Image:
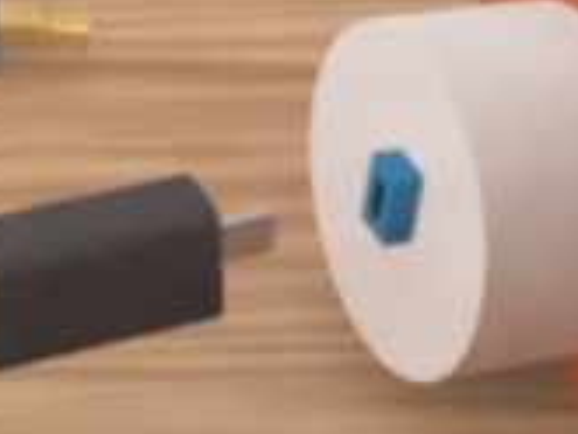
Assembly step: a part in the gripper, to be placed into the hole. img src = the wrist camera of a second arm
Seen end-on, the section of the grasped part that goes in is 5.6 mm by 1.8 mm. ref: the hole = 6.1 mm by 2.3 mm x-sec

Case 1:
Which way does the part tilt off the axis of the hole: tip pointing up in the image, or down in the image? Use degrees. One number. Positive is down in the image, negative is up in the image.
-4
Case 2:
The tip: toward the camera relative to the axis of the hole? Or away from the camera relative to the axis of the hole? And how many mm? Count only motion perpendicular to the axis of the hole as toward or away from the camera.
Toward, 2.5 mm
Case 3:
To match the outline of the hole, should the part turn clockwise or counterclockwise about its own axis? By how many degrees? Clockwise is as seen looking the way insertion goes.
Unclear from this view: probably between 36° clockwise and 0°. I'd look again from closer, or from another side.
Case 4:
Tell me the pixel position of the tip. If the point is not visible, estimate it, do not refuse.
[272, 228]
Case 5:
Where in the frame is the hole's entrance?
[377, 199]
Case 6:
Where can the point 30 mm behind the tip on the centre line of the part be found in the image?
[41, 282]
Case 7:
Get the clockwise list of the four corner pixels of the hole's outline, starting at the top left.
[376, 175], [385, 185], [378, 224], [369, 213]
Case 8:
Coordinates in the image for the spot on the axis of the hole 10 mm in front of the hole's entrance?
[306, 210]
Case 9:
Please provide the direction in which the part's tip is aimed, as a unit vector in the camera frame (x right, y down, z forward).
[0.95, -0.17, 0.27]
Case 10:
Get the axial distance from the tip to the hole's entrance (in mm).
16.0 mm
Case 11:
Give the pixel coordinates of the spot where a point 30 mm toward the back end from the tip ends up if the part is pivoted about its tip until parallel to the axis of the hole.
[41, 264]
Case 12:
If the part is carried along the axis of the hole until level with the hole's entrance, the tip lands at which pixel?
[388, 211]
